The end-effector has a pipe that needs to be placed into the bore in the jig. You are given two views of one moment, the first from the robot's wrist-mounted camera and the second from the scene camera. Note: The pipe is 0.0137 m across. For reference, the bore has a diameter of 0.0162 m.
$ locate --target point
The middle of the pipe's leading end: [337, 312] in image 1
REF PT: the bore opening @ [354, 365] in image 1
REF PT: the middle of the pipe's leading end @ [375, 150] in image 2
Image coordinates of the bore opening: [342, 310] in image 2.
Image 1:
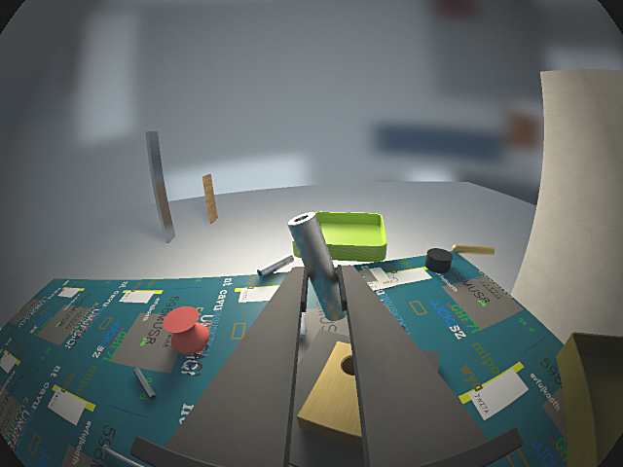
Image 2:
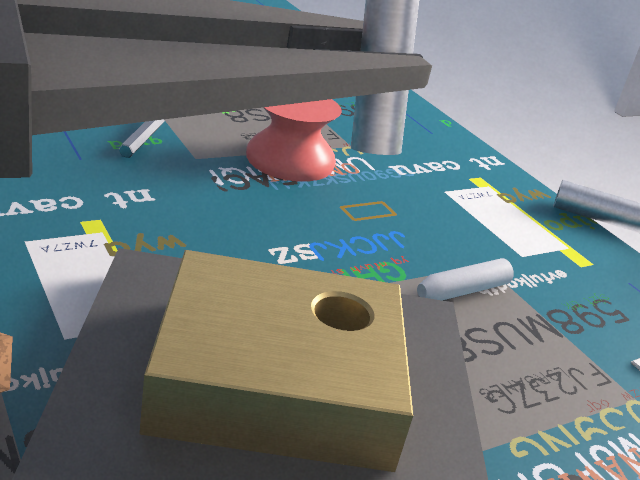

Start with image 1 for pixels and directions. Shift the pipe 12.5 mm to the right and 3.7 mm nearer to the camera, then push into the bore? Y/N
No. Swing the pipe's upper end 16.4° to the right, pivoting on its tip. Then make that move, and slide it straight in.

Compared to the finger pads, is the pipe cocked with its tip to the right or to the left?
right
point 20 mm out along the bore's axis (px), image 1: [356, 346]
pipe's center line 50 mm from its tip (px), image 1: [306, 231]
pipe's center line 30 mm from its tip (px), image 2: [388, 35]
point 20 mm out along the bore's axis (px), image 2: [356, 251]
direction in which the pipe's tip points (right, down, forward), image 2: [-0.09, 0.96, 0.27]
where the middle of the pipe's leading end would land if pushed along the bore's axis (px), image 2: [344, 284]
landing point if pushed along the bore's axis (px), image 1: [335, 359]

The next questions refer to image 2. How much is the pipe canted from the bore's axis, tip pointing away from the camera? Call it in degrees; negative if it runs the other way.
-14.9
